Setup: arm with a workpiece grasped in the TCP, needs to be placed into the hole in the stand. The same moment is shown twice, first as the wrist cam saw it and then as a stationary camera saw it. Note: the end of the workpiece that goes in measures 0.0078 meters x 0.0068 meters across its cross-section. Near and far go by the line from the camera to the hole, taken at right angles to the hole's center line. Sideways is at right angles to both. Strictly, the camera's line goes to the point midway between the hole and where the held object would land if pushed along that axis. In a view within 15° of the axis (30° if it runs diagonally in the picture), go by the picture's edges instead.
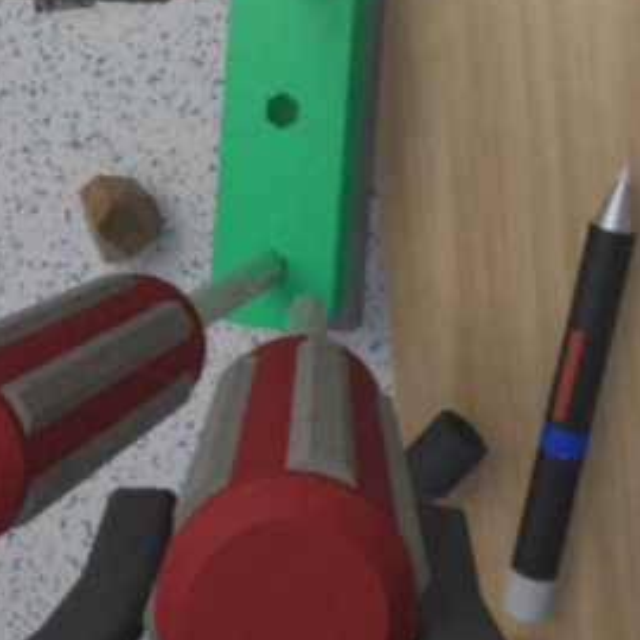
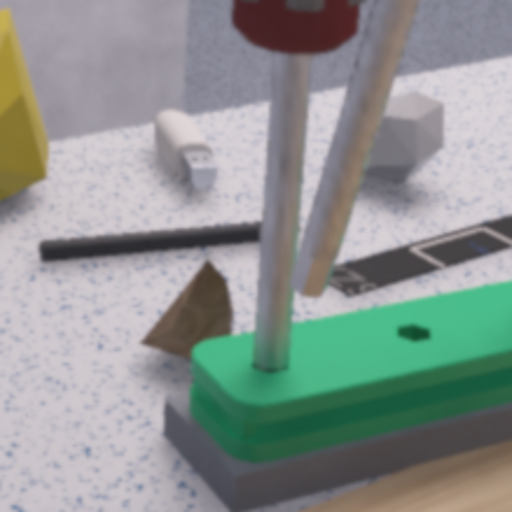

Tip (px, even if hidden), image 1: (307, 310)
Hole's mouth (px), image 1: (282, 111)
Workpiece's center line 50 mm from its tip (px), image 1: (303, 365)
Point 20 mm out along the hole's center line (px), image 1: (254, 116)
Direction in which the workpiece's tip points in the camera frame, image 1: [-0.06, 0.00, 1.00]
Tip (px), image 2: (307, 288)
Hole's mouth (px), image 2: (413, 332)
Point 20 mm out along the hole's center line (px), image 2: (422, 251)
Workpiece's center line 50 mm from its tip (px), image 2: (373, 76)
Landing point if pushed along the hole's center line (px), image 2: (298, 401)
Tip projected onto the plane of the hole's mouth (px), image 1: (338, 286)

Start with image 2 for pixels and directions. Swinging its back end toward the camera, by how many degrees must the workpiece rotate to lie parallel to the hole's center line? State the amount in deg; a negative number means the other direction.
-11

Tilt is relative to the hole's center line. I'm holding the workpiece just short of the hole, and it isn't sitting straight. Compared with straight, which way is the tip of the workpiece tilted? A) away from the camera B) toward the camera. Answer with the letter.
A

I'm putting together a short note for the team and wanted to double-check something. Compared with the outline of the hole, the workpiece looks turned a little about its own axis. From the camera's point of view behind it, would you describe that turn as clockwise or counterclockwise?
Clockwise

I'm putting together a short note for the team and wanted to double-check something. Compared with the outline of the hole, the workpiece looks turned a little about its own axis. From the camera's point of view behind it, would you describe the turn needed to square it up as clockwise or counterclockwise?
Counterclockwise

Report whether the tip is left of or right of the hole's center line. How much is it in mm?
Left, 23.0 mm

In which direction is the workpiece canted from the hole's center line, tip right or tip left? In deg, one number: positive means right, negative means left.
-10

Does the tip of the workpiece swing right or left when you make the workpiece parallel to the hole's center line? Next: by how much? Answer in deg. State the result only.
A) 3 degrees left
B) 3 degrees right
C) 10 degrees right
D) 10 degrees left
C

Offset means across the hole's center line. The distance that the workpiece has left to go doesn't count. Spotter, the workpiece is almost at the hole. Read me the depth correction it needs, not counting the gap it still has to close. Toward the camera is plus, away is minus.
-35.1 mm
